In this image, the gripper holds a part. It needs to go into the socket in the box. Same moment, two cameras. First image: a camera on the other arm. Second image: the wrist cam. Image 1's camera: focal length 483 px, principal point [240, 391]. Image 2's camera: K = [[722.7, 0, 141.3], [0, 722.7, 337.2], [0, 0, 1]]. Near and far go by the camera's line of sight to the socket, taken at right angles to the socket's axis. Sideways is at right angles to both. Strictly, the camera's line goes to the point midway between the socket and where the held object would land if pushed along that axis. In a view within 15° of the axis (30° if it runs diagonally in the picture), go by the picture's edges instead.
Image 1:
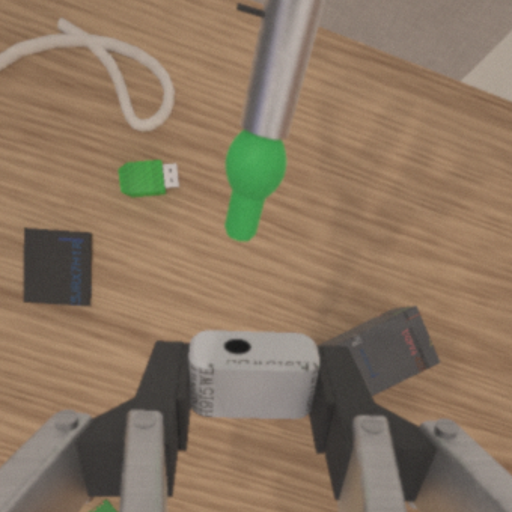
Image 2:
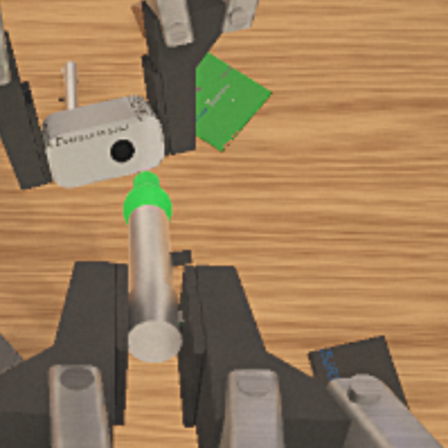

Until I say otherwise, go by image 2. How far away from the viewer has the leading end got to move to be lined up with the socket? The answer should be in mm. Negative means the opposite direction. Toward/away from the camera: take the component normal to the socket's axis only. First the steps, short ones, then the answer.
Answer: Image 2: leading end at [146, 180], socket at [122, 151]
Image 1: leading end at [238, 236], socket at [237, 346]
Let g be the gap along the axis, d the offset away from image 2's camera, and s the offset to the right in image 2
s ≈ 2.3 mm
In image 2 it looks 8.1 mm out along the axis: 0.43 g + 0.9 d - 0.01 s = 8.1
In image 1 it looks 20.9 mm out along the axis: 0.82 g + 0.55 d - 0.15 s = 20.9
Solving: g = 29.2 mm, d = -4.9 mm
Final answer: 4.9

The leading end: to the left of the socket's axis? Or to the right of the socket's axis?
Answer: right

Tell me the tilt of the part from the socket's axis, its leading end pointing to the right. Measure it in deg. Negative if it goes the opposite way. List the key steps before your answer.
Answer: Leading end at [146, 180]
50 mm back along its center line: [153, 316]
If it were straight, that would be at [205, 308]
The difference has a component of 50.4 px to the left
At about 5.8 px/mm, that's 50.4 / 5.8 = 8.7 mm
Its rear end leans asin(8.7 / 50) = 10° that way, so its leading end points to the right
Final answer: 10
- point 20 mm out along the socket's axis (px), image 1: [241, 268]
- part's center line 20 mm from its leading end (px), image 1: [266, 120]
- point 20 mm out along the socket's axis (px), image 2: [137, 185]
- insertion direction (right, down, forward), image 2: [-0.20, -0.61, 0.77]
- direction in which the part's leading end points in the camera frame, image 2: [-0.02, -0.63, 0.77]
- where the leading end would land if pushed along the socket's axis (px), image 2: [122, 130]
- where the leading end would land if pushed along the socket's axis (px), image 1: [233, 360]

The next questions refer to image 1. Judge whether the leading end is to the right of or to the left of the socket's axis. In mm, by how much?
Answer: 0.9 mm left

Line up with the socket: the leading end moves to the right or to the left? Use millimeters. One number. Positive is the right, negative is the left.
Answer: 0.9

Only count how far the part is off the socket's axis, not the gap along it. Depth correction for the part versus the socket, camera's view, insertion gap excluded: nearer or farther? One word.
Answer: farther

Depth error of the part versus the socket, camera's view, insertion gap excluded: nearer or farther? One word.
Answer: nearer

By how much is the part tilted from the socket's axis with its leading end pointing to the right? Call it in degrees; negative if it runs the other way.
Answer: -10

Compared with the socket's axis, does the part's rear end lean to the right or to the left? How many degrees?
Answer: 10° right
